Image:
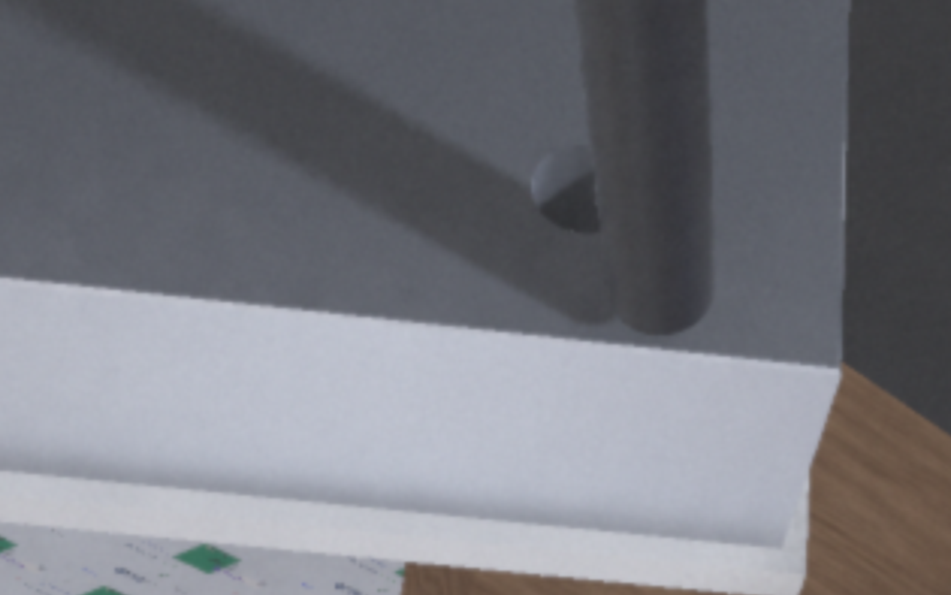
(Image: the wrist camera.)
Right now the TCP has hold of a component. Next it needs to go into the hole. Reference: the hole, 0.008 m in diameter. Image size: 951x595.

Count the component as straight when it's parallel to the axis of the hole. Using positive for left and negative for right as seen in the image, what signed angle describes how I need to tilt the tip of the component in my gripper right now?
8°
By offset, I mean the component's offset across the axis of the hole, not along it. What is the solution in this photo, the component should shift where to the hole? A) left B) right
A
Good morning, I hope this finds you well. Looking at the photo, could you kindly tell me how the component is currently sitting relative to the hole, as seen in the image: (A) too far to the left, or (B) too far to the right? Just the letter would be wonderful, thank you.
B
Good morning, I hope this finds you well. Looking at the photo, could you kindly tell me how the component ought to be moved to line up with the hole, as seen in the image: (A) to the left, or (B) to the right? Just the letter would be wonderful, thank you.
A
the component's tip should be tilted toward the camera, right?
yes
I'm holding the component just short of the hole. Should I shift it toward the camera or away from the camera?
I should shift it away from the camera.
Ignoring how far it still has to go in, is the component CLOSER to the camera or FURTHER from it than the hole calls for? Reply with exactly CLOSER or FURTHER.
CLOSER
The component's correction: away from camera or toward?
Away from the camera.
